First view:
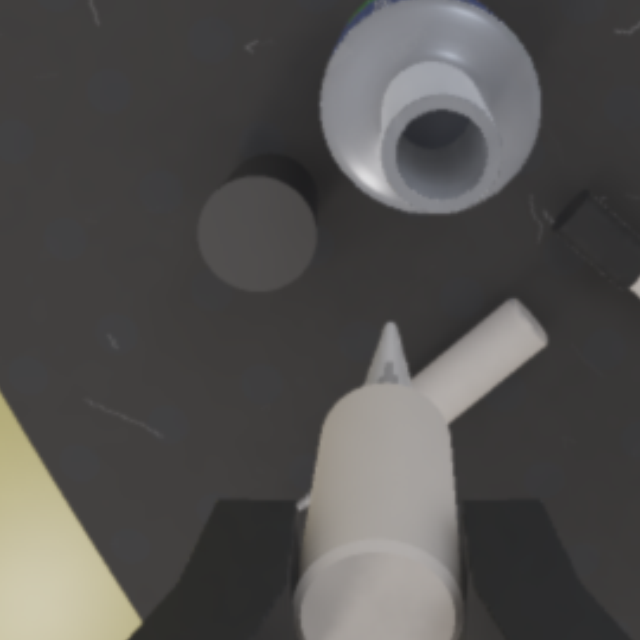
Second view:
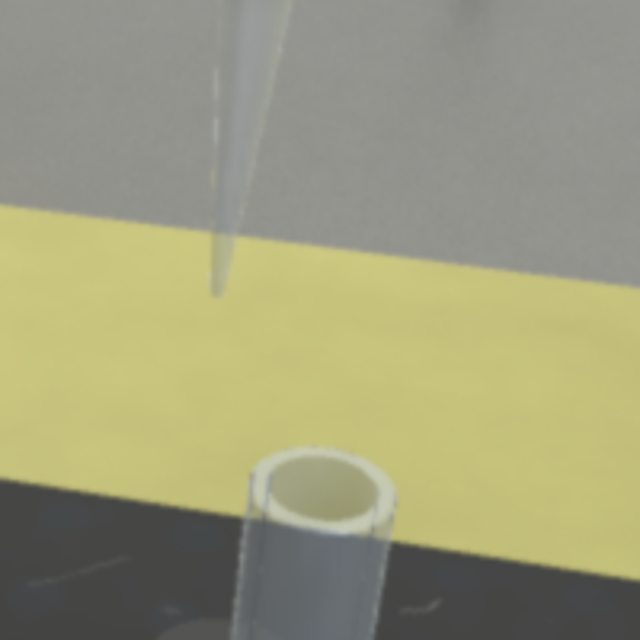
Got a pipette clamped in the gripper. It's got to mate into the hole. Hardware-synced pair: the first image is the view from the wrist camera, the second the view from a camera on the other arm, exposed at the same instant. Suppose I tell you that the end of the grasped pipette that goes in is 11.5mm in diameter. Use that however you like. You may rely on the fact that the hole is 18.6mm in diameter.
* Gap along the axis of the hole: 20.4 mm
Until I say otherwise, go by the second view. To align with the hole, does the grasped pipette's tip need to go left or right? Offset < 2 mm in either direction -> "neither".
Right
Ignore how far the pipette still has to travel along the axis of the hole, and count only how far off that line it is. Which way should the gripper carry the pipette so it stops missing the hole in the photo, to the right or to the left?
It should carry it to the right.
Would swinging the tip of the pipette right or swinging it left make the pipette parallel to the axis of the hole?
Right
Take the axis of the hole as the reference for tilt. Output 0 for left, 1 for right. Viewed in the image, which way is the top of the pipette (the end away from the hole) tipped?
1
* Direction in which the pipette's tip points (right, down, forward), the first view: [0.02, -0.33, 0.94]
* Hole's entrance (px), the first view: (441, 154)
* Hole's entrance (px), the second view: (323, 487)
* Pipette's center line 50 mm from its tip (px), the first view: (386, 430)
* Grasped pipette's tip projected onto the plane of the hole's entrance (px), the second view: (207, 397)
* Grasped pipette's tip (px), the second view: (216, 293)
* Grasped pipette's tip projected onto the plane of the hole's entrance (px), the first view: (390, 295)
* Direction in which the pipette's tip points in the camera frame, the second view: [-0.17, 0.75, 0.64]
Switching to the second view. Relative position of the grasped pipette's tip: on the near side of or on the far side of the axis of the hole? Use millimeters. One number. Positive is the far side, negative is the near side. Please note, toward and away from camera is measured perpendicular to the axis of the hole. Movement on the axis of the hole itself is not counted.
23.0
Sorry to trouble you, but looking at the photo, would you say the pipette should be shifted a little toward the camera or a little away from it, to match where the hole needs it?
toward
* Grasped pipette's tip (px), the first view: (390, 328)
